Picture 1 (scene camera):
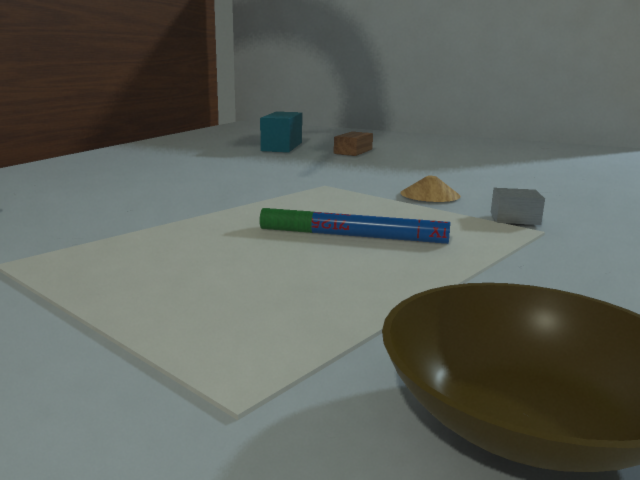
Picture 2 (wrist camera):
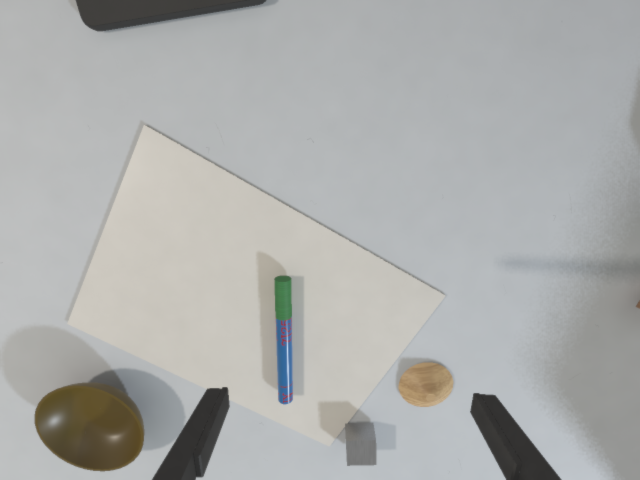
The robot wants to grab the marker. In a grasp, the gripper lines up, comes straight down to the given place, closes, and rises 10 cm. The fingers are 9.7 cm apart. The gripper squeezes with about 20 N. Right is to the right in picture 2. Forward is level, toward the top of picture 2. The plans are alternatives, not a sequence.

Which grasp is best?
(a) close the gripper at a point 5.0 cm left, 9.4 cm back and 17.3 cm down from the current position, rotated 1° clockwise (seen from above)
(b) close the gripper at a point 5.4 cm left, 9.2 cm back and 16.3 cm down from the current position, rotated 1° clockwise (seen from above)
(a)

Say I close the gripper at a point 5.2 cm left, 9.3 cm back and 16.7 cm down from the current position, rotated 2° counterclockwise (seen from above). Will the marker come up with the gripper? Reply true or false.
false

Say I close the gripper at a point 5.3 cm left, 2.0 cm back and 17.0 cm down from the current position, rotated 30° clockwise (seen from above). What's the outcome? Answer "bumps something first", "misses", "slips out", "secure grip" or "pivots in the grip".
slips out

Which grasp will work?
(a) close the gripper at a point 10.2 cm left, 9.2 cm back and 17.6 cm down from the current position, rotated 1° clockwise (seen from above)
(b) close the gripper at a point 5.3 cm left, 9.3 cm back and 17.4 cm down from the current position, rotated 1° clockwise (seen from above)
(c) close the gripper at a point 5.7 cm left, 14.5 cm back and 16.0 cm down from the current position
(b)

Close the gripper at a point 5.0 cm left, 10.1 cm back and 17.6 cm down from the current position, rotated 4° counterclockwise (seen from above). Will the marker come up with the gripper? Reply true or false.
true
